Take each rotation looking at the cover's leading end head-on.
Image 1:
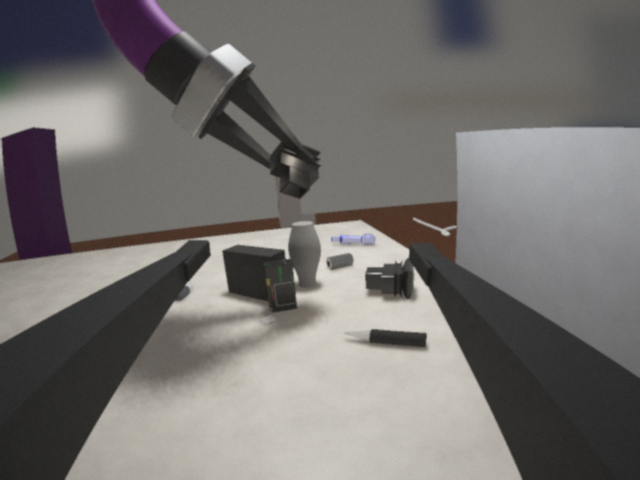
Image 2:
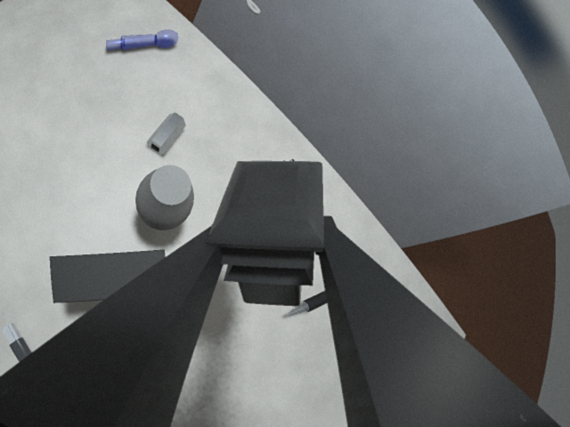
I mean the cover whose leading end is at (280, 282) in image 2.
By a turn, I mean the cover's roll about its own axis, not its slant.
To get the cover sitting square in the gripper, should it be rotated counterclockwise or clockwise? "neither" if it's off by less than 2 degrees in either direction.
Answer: clockwise

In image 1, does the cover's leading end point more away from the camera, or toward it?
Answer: toward
